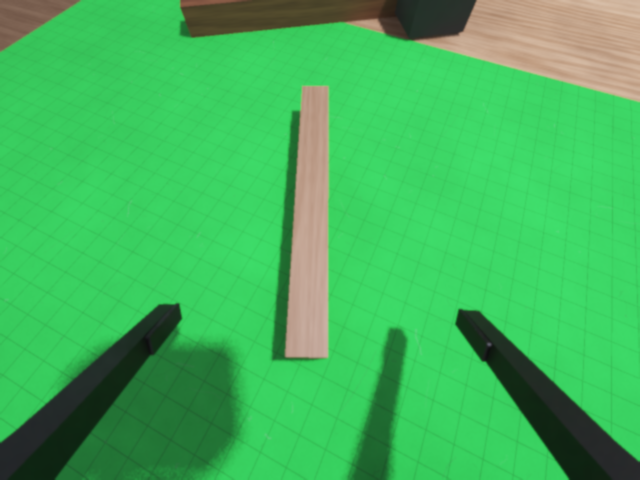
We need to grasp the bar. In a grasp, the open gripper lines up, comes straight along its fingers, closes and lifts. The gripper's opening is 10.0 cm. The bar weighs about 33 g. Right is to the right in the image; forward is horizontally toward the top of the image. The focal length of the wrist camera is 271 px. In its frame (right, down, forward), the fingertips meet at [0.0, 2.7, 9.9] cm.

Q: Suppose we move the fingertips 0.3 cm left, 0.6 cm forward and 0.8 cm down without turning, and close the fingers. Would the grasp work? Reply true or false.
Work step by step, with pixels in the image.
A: Open fingertips: [186, 299] and [437, 304]
Their height above the table: 2.9 cm
Way in: clear.
Between the pads: nothing. They close 0.9 cm to the side of it.
Answer: false

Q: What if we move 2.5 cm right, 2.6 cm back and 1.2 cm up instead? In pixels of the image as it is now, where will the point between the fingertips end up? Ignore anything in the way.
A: [404, 398]

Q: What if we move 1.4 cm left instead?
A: [279, 313]
